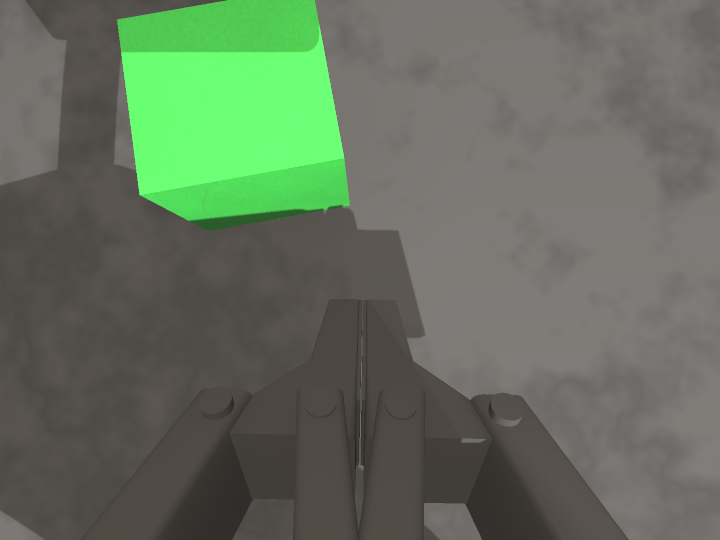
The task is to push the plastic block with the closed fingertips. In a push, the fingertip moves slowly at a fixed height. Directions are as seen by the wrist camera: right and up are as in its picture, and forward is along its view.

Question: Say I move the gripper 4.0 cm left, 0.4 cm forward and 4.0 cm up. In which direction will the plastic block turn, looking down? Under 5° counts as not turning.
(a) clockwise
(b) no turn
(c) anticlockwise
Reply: a

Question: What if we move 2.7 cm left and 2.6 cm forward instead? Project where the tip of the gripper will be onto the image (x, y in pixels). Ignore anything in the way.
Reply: [264, 320]
